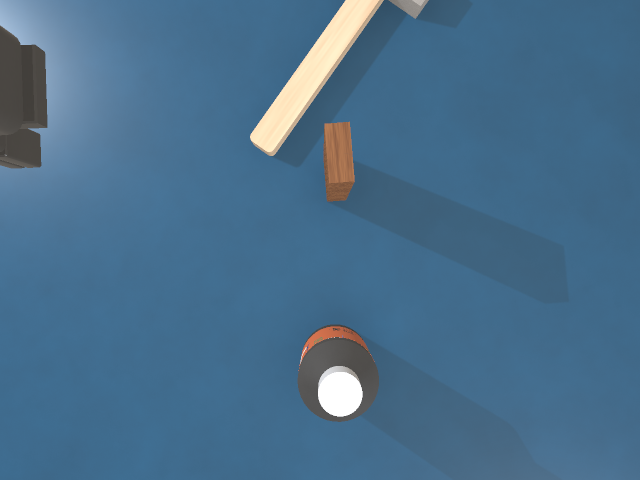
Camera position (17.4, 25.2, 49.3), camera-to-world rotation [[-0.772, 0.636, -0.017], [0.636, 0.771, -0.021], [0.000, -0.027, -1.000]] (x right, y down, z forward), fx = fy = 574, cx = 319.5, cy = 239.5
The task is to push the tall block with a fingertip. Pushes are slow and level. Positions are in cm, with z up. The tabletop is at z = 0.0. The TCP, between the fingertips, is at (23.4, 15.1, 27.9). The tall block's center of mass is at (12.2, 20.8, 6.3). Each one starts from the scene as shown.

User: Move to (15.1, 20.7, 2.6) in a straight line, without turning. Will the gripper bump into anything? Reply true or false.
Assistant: true

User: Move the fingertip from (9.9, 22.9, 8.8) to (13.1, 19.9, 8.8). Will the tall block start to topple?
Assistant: Yes
